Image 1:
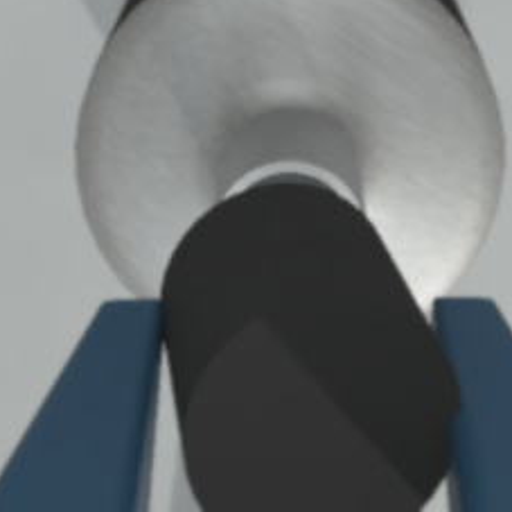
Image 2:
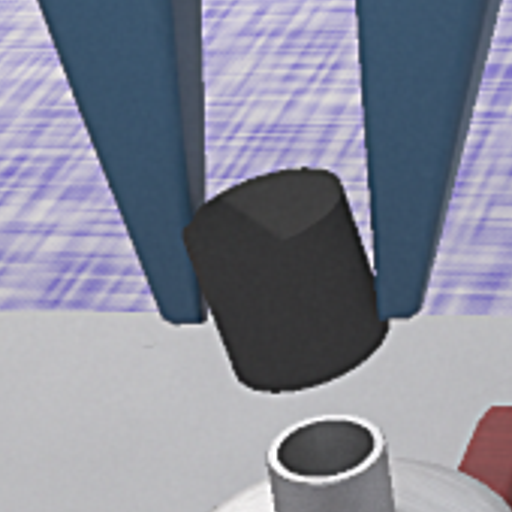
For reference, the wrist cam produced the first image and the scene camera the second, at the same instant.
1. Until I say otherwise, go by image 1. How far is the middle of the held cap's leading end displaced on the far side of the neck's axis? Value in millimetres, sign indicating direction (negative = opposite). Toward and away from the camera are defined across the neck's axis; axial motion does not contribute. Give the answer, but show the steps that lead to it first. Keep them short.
Image 1: leading end at (277, 294), neck at (289, 234)
Image 2: leading end at (312, 346), neck at (325, 447)
Let g be the gap along the axis, d the offset away from image 1's camera, and s the offset to the right in image 1
s ≈ -1.3 mm
In image 1 it looks 6.4 mm out along the axis: 0.43 g + 0.9 d + 0.01 s = 6.4
In image 2 it looks 16.3 mm out along the axis: 0.83 g + 0.54 d + 0.16 s = 16.3
Solving: g = 22.1 mm, d = -3.4 mm
Answer: -3.4
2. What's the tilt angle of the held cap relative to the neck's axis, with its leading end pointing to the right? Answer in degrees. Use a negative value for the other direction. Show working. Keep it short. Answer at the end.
Leading end at (277, 294)
20 mm back along its center line: (313, 396)
If it were straight, that would be at (274, 398)
The difference has a component of 38.5 px to the right
At about 10.47 px/mm, that's 38.5 / 10.47 = 3.7 mm
Its rear end leans asin(3.7 / 20) = 11° that way, so its leading end points to the left
Answer: -11
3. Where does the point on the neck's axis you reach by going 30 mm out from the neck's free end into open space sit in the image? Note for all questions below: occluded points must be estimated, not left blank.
(288, 362)
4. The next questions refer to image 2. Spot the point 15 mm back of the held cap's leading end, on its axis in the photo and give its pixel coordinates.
(283, 267)
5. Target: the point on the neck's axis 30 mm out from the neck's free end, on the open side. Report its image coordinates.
(302, 293)
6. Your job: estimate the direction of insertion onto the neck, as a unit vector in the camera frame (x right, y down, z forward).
[0.08, 0.88, 0.46]
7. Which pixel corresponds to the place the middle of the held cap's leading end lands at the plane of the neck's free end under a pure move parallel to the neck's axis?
(329, 459)
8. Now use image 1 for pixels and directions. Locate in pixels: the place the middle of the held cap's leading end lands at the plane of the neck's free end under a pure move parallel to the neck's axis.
(279, 208)
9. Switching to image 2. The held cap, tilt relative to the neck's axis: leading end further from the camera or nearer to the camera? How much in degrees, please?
3° nearer
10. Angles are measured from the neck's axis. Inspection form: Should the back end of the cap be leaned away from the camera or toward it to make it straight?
The back end should be leaned 3° toward the camera.
